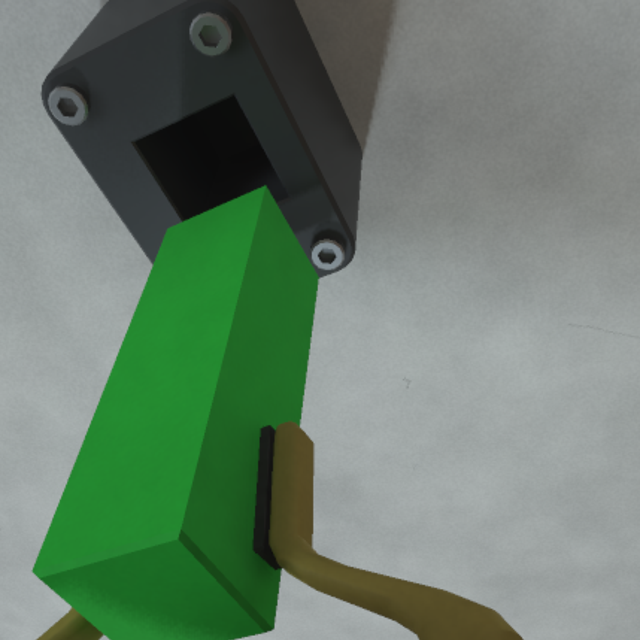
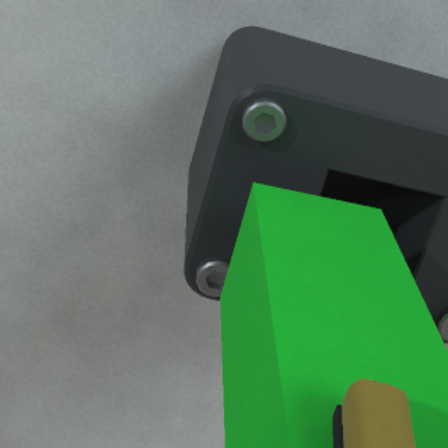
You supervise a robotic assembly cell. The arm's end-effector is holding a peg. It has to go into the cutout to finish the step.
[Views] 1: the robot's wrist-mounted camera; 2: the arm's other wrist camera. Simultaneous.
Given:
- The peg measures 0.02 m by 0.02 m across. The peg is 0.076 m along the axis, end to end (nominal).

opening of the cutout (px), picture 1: [212, 171]
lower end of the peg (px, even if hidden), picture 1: [245, 251]
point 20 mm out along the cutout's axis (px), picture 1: [192, 228]
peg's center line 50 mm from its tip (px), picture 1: [195, 446]
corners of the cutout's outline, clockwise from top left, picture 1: [133, 142], [234, 96], [289, 198], [194, 236]
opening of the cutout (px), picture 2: [368, 238]
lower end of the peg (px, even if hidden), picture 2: [299, 251]
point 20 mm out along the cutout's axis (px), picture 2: [395, 306]
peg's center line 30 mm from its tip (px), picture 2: [328, 378]
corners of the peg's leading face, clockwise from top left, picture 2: [256, 185], [374, 210], [339, 312], [225, 292]
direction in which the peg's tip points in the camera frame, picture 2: [-0.13, -0.36, 0.92]
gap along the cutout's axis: 8.1 mm
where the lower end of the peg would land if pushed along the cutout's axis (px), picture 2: [293, 226]
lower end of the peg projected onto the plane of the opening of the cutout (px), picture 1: [251, 228]
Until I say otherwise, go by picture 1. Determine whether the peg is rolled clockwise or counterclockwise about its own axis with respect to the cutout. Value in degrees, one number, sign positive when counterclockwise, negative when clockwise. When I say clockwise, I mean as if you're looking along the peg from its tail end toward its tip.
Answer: 1
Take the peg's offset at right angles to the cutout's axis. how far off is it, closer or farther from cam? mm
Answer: farther, 8.6 mm
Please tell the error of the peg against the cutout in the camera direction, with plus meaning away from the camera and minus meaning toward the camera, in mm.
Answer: +8.6 mm
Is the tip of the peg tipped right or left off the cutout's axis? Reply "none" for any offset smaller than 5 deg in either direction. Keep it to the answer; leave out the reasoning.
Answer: none
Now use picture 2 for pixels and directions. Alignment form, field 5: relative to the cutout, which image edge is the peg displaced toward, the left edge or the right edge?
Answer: Left edge
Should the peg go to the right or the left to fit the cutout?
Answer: It should go to the right.
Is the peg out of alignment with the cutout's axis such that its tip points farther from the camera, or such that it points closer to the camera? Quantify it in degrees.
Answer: 0 deg
